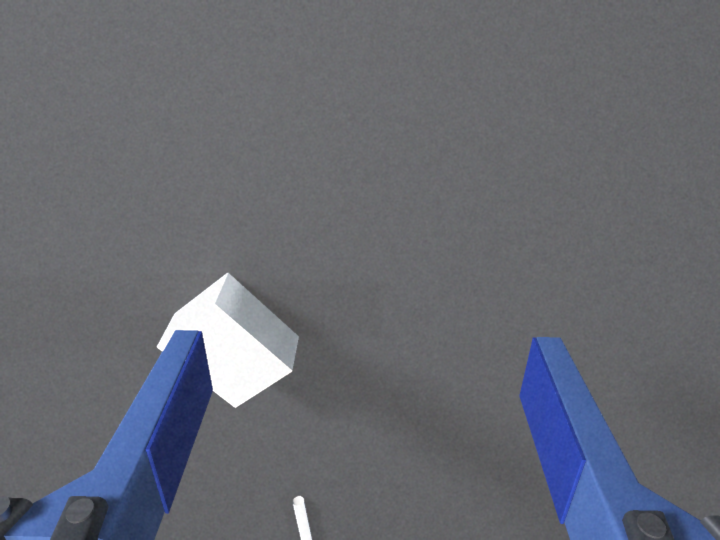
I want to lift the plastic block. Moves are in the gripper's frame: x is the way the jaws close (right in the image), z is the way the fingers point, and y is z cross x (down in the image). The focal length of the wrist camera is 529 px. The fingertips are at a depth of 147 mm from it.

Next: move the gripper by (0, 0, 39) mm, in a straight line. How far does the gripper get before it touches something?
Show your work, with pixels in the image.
Path of the gripper's tip: (366, 364) to (367, 286)
Height above the table: 29 mm to -10 mm
After 12 mm, a finger hits the plastic block at (222, 361).
Answer: About 12 mm

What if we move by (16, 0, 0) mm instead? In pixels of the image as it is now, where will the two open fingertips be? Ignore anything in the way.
(265, 362) and (584, 368)

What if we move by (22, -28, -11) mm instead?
(272, 304) and (654, 312)

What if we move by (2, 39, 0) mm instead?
(232, 453) and (511, 460)

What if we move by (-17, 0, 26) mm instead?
(176, 304) and (451, 309)

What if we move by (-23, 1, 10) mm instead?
(140, 338) and (437, 344)
